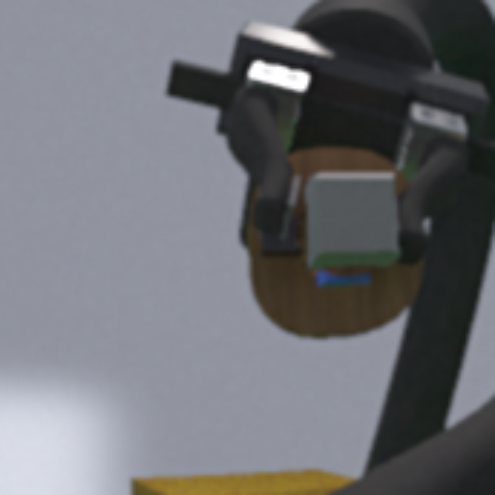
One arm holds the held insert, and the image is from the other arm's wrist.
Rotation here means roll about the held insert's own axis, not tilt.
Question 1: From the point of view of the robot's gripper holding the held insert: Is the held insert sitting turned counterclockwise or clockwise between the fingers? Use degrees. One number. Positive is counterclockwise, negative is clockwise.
-14.6

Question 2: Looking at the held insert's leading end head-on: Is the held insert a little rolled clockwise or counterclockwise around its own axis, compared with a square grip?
Counterclockwise

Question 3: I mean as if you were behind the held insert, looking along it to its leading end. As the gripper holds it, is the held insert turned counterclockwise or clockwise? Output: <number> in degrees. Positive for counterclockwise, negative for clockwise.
-14.6
